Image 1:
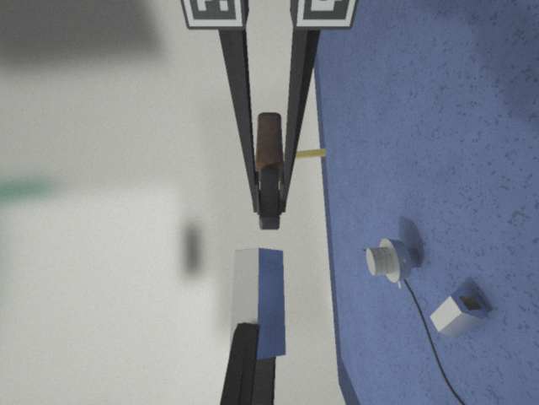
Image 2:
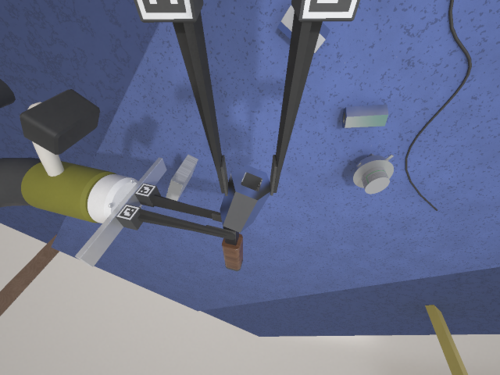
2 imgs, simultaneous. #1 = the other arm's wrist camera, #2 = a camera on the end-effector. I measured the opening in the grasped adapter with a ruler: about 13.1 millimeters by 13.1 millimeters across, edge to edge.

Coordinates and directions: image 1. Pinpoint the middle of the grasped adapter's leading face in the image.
(259, 252)
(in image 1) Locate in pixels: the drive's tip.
(269, 226)
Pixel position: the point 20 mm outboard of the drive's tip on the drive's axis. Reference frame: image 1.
(269, 257)
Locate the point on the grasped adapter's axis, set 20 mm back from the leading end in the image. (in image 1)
(259, 289)
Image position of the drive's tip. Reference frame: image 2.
(230, 217)
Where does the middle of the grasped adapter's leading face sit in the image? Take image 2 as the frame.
(236, 216)
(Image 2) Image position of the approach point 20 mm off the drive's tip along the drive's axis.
(229, 204)
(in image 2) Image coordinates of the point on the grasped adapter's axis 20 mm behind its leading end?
(241, 204)
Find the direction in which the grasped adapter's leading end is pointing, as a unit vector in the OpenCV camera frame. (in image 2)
[-0.27, 0.60, 0.76]
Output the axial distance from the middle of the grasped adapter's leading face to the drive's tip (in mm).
13.6 mm
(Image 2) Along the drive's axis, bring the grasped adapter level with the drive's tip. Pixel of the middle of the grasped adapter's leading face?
(236, 224)
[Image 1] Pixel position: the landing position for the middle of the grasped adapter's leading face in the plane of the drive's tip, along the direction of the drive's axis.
(260, 232)
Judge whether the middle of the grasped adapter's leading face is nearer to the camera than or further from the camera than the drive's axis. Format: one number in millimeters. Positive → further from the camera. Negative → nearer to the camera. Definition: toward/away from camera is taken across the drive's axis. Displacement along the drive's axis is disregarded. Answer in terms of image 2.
-8.4
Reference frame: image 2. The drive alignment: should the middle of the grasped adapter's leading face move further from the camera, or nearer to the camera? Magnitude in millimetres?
further, 8.4 mm
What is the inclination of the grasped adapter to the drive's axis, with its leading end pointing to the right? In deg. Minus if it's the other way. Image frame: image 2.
-13.8
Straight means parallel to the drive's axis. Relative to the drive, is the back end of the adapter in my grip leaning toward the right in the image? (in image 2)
Yes
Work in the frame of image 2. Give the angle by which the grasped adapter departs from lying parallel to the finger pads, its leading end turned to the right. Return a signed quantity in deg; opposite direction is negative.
-15.7
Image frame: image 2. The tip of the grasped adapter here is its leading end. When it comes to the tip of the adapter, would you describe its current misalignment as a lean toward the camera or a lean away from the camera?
Away
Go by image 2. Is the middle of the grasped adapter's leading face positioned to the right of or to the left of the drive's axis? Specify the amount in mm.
right, 5.4 mm
